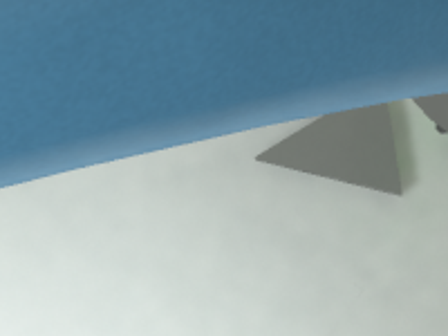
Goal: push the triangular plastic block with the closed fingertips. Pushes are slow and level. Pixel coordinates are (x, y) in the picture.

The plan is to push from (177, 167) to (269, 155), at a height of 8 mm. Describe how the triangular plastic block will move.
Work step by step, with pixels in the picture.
In the picture, it goes mostly right.
The center of mass is at (346, 145).
The push's line passes through the center of mass.
Pushing right, through the center of mass, slides it with almost no turn.
Answer: It slides along with almost no turn.
